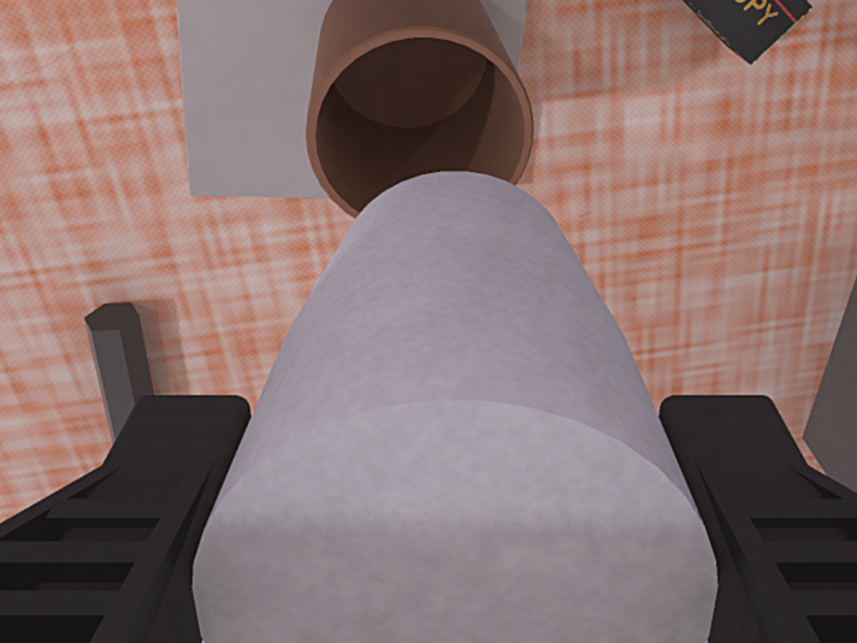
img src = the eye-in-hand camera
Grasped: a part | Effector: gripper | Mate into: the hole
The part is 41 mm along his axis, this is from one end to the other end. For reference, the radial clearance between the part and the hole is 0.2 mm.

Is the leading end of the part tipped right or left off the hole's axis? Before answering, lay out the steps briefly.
Leading end at (454, 279)
30 mm back along its center line: (455, 482)
If it were straight, that would be at (495, 499)
The difference has a component of 36.6 px left
At about 13.18 px/mm, that's 36.6 / 13.18 = 2.8 mm
Its rear end leans asin(2.8 / 30) = 5° that way, so its leading end points right
Answer: right

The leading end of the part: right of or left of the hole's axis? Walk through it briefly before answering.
Leading end at (454, 279), hole at (421, 138)
Gap along the axis ≈ 37.7 mm
Pushed straight in, it lands at (429, 138)
Its miss has a component of 7.7 px right
Scale that way ≈ 6.66 px/mm
Offset = 7.7 / 6.66 = 1.2 mm
Answer: right

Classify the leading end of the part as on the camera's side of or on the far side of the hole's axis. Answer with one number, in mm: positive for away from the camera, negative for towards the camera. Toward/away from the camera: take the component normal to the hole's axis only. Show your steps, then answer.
Leading end at (454, 279), hole at (421, 138)
Gap along the axis ≈ 37.7 mm
Pushed straight in, it lands at (429, 138)
Its miss has a component of 1.3 px away from the camera
Scale that way ≈ 6.07 px/mm
Offset = 1.3 / 6.07 = 0.2 mm
Answer: 0.2

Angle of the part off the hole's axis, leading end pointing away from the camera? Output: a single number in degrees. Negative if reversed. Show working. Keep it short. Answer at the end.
Leading end at (454, 279)
30 mm back along its center line: (455, 482)
If it were straight, that would be at (495, 499)
The difference has a component of 21.3 px towards the camera
At about 9.35 px/mm, that's 21.3 / 9.35 = 2.3 mm
Its rear end leans asin(2.3 / 30) = 4° that way, so its leading end points away from the camera
Answer: 4
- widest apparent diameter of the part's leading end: 234 px
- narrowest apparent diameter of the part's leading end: 203 px
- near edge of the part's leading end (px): (437, 172)
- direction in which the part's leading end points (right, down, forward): [0.00, -0.40, 0.92]
